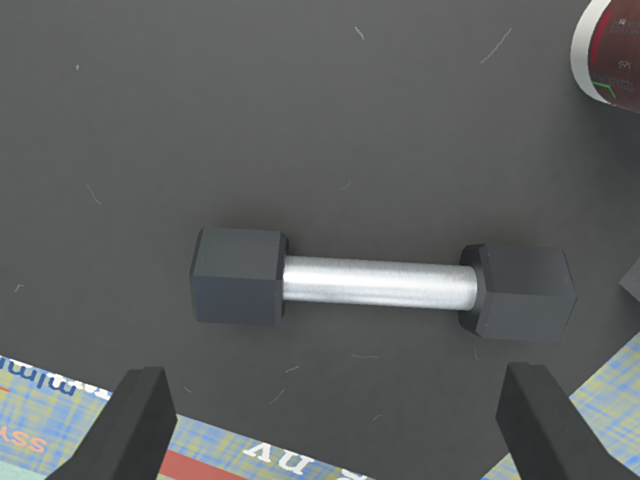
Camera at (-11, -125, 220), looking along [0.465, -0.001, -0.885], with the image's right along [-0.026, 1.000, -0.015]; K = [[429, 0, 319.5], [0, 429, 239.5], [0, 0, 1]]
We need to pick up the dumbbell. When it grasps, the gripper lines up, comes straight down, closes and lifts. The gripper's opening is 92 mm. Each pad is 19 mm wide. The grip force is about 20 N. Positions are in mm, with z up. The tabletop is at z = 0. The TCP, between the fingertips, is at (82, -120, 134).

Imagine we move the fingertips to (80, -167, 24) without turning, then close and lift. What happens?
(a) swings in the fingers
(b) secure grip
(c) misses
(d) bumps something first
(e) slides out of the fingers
e
